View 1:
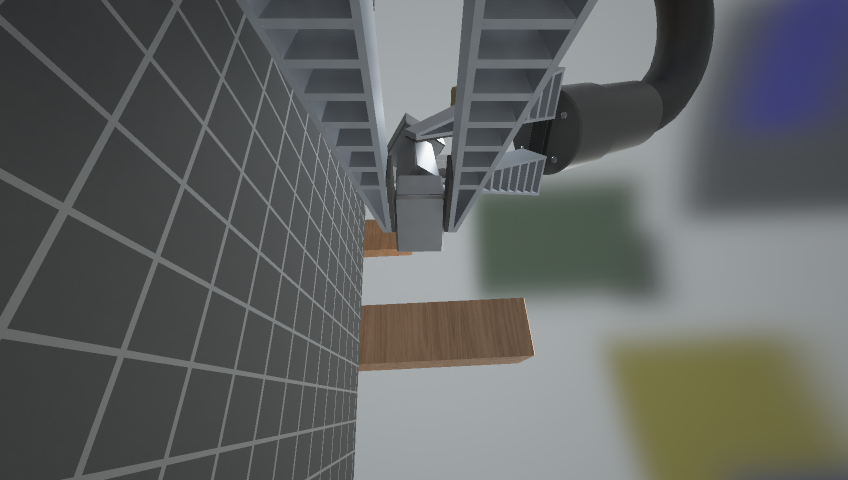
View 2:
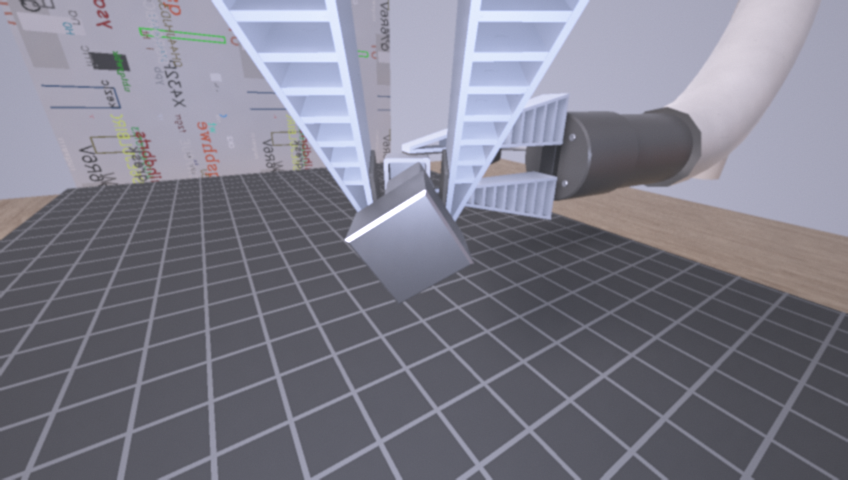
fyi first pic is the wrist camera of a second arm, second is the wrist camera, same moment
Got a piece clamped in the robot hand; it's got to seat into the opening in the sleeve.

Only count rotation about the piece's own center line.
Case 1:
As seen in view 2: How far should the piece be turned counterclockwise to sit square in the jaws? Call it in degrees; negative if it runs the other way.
-32
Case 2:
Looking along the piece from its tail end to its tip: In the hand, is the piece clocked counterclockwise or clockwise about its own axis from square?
counterclockwise
